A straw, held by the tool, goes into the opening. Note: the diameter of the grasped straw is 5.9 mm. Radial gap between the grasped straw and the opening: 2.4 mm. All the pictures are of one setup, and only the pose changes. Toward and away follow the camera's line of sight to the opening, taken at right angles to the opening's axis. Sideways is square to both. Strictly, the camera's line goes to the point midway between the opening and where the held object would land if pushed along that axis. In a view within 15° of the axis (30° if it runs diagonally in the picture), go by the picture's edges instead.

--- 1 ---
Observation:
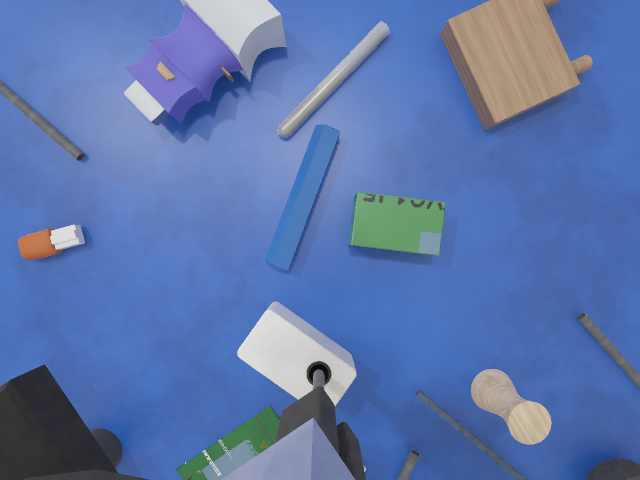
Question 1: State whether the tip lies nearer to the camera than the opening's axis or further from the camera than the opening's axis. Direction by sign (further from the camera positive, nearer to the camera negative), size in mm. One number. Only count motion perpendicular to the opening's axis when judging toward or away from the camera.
0
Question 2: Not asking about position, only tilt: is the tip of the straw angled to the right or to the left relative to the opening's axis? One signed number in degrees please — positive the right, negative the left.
0

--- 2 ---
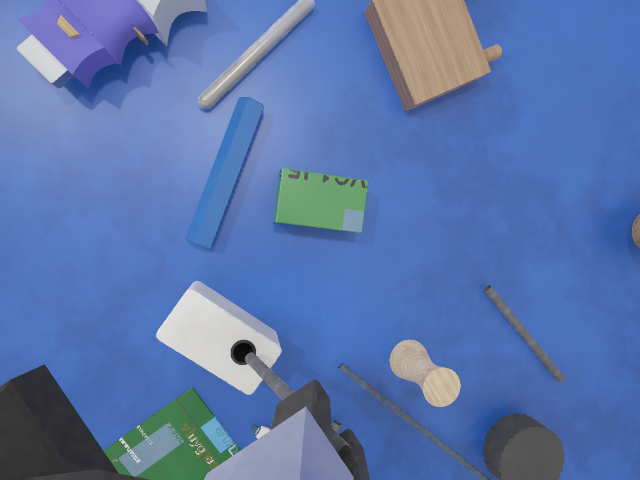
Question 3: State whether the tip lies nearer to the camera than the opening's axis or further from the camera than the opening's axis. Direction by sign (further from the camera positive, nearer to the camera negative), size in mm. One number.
0
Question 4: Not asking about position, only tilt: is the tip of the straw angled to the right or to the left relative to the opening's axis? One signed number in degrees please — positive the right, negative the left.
-20

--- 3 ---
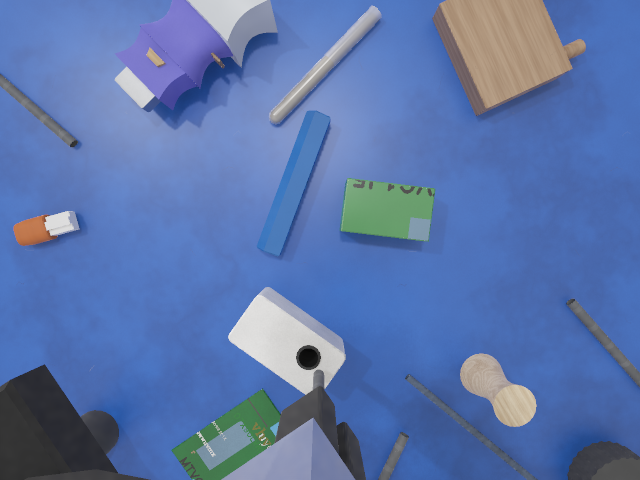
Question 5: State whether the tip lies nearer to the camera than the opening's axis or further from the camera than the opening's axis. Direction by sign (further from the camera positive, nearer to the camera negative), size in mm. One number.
7
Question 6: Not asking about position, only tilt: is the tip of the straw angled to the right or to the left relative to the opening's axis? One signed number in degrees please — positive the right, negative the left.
0

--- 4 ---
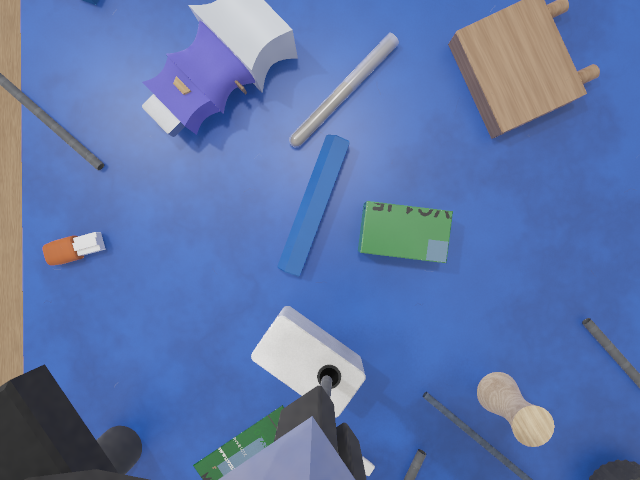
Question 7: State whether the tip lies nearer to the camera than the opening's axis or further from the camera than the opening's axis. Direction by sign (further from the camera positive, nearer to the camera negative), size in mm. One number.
-2
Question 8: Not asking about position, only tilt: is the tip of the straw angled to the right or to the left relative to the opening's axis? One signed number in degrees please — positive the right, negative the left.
2

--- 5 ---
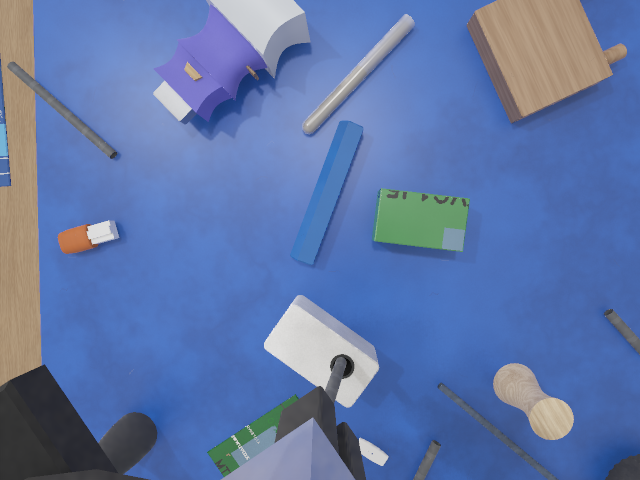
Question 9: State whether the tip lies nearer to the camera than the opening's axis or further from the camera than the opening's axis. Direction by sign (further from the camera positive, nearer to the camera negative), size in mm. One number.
-6
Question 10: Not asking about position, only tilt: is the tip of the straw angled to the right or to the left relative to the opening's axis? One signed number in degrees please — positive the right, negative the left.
7

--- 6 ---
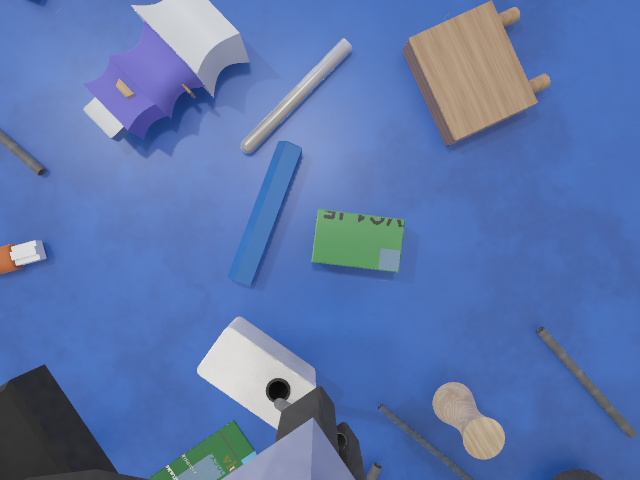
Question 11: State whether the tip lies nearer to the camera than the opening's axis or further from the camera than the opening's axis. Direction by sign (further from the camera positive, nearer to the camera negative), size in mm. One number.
4
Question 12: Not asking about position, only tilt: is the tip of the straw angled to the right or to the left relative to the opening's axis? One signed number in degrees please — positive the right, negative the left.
-14

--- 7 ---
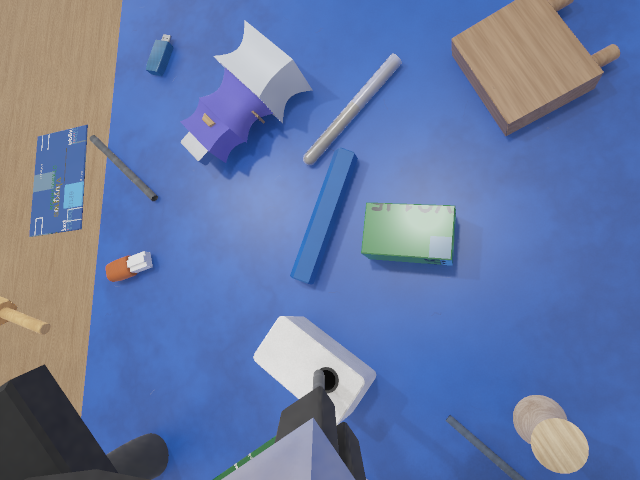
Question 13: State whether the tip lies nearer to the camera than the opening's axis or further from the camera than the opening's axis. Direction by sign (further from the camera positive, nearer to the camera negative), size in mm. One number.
2
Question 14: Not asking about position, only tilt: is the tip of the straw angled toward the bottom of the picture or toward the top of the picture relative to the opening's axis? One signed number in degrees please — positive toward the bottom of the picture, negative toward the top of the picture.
-17

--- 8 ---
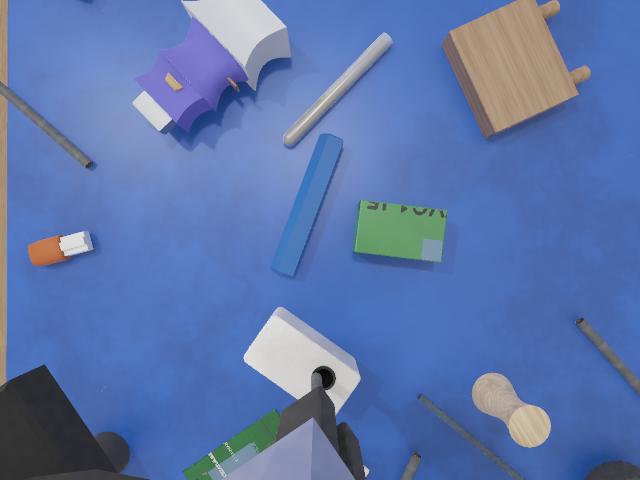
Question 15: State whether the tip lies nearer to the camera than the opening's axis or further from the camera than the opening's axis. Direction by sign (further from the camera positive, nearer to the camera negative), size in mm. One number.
-2
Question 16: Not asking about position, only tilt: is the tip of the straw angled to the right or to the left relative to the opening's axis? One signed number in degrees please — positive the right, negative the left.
-1
